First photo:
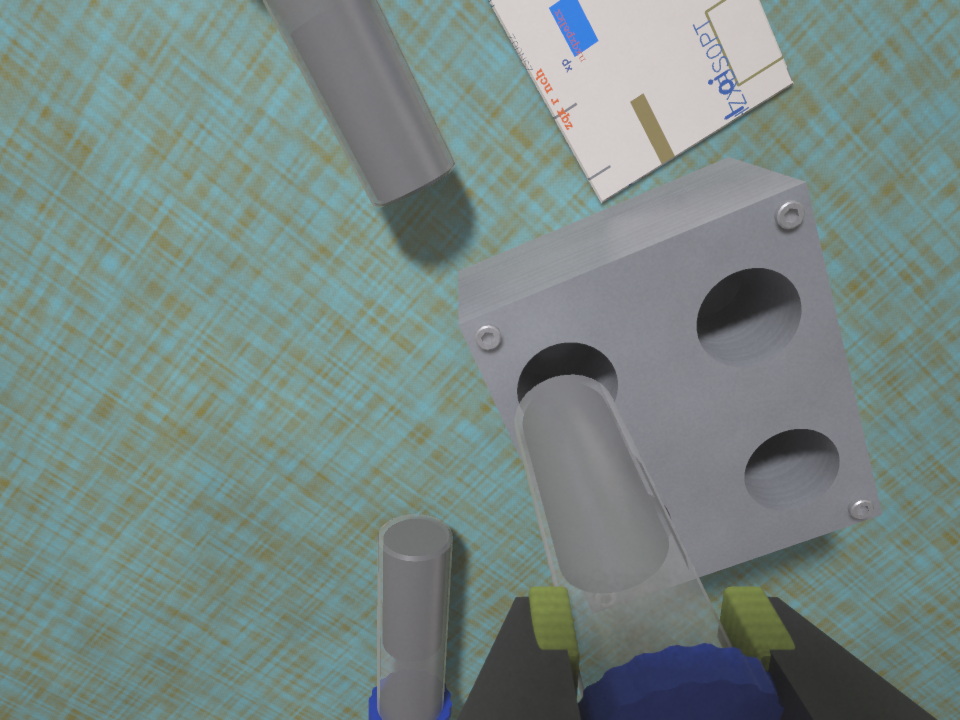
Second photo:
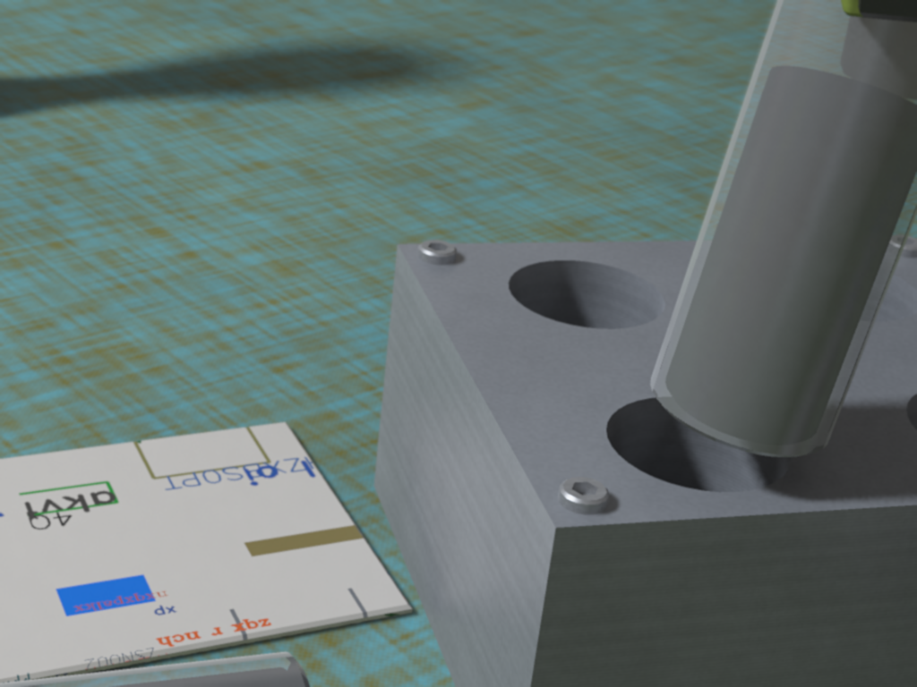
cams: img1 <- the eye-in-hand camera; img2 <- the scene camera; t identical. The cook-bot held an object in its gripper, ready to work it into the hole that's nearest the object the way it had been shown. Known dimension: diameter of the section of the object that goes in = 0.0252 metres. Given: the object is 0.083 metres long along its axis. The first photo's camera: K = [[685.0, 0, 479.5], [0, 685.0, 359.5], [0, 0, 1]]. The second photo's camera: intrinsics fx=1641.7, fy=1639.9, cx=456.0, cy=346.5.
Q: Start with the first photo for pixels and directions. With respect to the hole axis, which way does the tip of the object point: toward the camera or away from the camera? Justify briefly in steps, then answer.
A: If it were straight, the object would be seen about 29° from end-on
It's seen about 38° from end-on
Its back end leans 38 - 29 = 9° away from the camera, so its tip points toward the camera
Final answer: Toward

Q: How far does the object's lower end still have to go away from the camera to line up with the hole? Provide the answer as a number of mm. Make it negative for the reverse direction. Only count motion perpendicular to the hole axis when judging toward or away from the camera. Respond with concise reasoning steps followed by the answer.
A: The first photo: tip at (564, 415), hole at (567, 389)
The second photo: tip at (737, 414), hole at (698, 442)
Let g be the gap along the axis, d the offset away from the first photo's camera, and s the offset to the right in the first photo
s ≈ -2.8 mm
In the first photo it looks 5.9 mm out along the axis: 0.45 g + 0.89 d + 0.02 s = 5.9
In the second photo it looks 4.7 mm out along the axis: 0.88 g + 0.19 d + 0.44 s = 4.7
Solving: g = 5.9 mm, d = 3.7 mm
Final answer: -3.7
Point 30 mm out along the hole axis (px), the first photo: (588, 449)
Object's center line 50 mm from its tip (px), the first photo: (620, 571)
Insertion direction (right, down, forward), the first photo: [-0.03, -0.39, 0.92]
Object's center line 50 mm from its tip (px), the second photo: (863, 64)
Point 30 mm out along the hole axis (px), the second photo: (737, 244)
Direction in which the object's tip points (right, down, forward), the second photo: [-0.25, 0.89, 0.39]
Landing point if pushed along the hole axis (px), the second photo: (729, 452)
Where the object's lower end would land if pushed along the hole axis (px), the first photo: (560, 404)

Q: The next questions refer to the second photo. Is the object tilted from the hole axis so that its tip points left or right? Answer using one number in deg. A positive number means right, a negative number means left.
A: -7

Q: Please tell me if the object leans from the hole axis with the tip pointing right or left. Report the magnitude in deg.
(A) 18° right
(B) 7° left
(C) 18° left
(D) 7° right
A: B

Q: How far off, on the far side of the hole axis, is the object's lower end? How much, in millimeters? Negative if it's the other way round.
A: -1.1
